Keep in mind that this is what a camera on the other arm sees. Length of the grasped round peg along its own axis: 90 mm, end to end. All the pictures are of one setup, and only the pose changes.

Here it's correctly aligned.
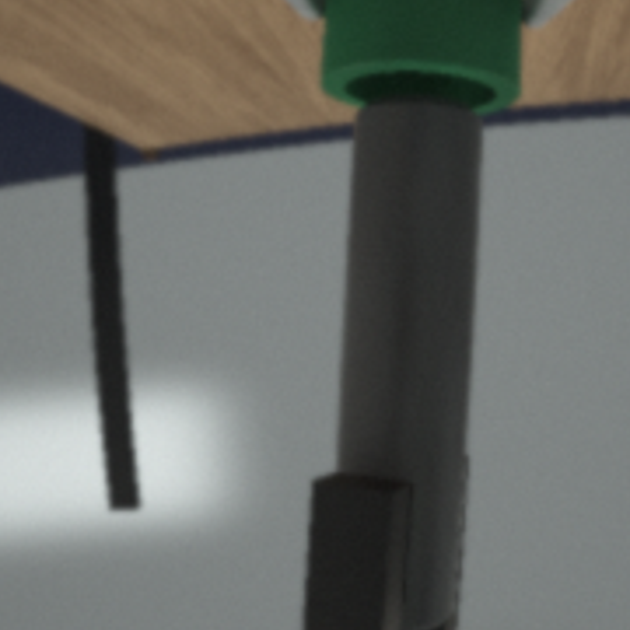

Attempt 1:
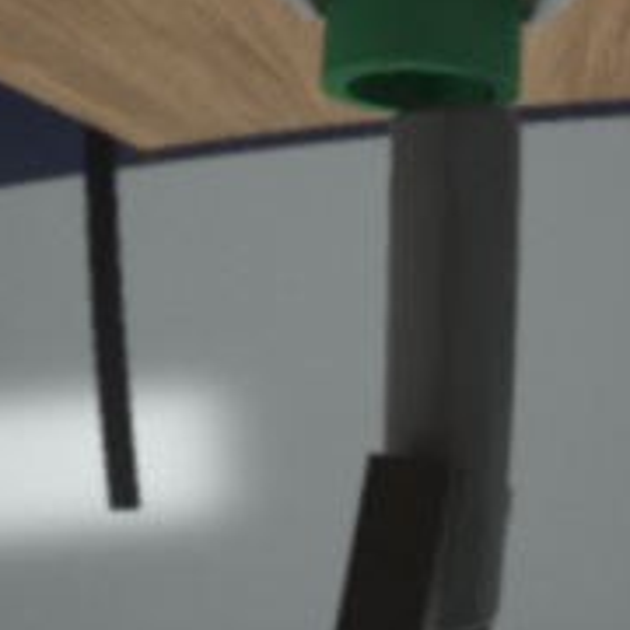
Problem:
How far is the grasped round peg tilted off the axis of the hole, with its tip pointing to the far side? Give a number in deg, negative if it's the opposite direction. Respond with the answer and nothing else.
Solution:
-4
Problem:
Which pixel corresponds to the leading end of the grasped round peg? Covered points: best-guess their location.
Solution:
(456, 110)
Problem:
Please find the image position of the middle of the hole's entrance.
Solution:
(420, 92)

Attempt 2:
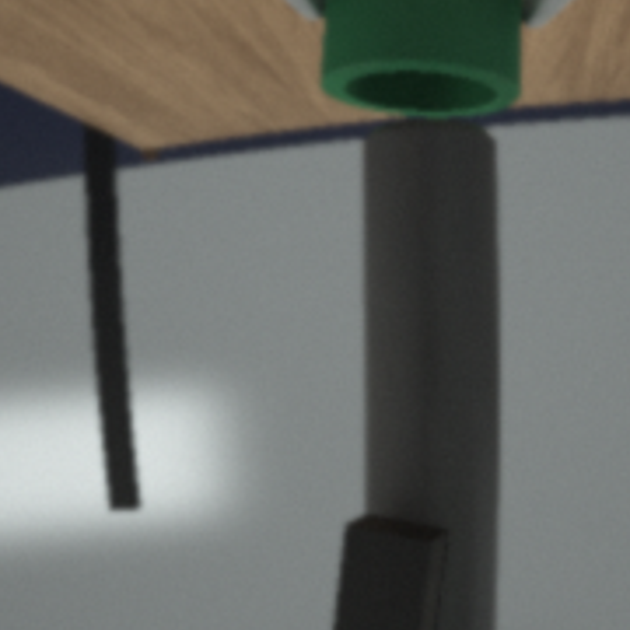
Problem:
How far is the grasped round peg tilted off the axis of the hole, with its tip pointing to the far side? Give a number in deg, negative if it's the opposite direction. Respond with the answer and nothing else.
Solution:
2
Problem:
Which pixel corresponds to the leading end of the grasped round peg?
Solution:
(429, 132)
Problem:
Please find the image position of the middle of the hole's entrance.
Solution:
(420, 92)

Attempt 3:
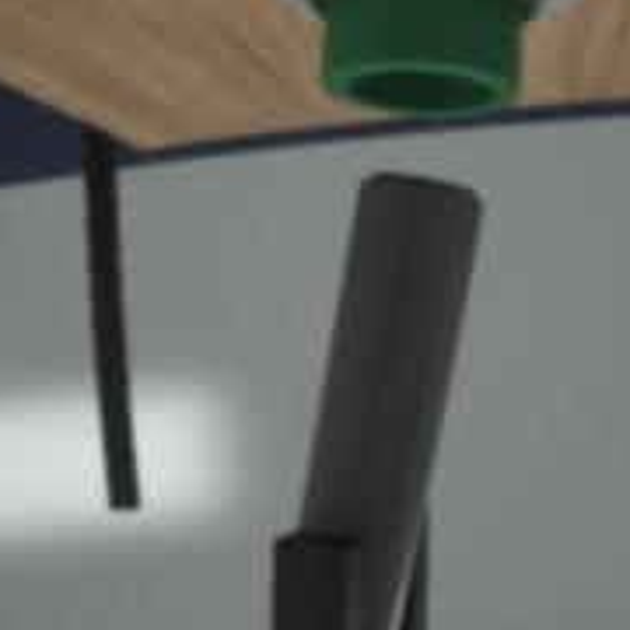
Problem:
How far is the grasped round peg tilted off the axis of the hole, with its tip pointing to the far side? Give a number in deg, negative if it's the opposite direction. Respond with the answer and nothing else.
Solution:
-3
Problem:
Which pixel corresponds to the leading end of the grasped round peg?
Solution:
(424, 183)
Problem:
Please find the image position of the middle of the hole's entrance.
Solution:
(420, 92)

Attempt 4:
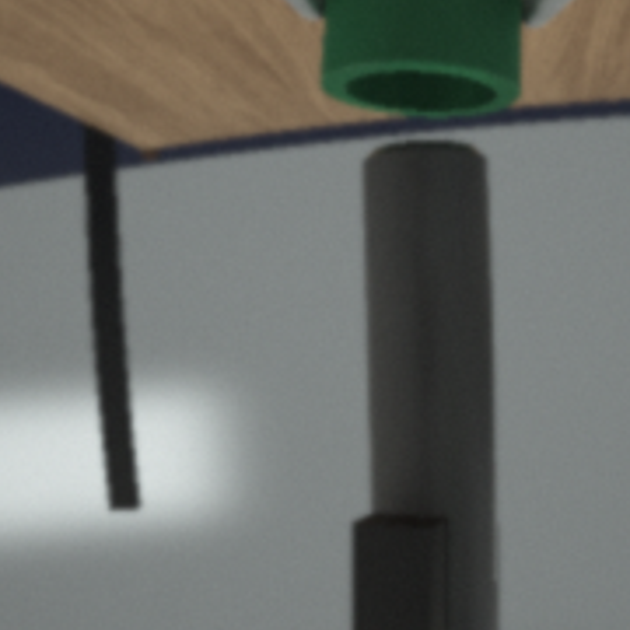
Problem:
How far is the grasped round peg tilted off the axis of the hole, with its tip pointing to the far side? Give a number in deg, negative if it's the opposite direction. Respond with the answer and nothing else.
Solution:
1
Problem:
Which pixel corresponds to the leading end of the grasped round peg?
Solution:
(424, 151)
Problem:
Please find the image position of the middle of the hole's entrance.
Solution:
(420, 92)

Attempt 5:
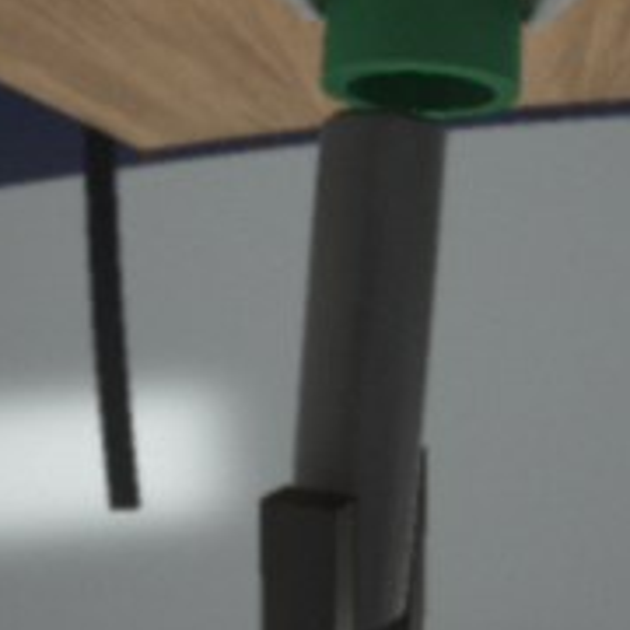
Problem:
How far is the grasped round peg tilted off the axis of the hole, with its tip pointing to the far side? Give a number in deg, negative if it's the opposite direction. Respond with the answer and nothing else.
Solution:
-1
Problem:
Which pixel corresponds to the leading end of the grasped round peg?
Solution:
(385, 118)
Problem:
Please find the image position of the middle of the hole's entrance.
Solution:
(420, 92)

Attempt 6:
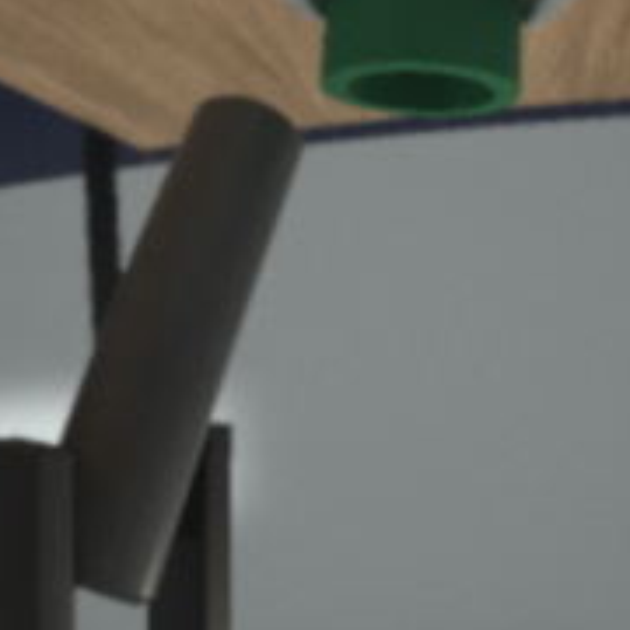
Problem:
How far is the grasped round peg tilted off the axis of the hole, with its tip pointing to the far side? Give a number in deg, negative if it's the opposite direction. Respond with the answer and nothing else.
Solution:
23
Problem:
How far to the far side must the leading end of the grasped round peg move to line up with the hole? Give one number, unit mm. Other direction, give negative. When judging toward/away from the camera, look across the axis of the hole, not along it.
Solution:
-16.0
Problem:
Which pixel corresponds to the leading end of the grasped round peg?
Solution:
(251, 125)
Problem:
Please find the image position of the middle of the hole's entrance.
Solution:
(420, 92)

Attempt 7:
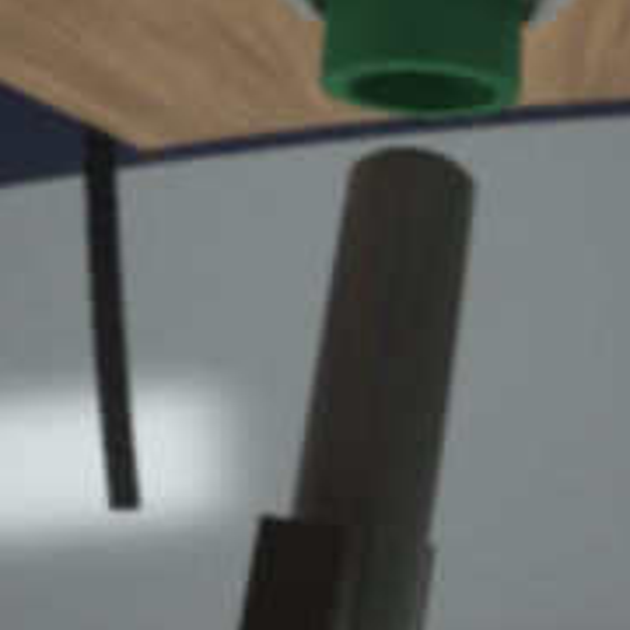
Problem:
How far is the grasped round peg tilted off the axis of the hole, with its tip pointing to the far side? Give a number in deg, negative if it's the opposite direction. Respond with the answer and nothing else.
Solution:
16
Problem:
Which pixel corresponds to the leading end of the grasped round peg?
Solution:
(414, 172)
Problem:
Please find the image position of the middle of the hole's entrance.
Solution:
(420, 92)
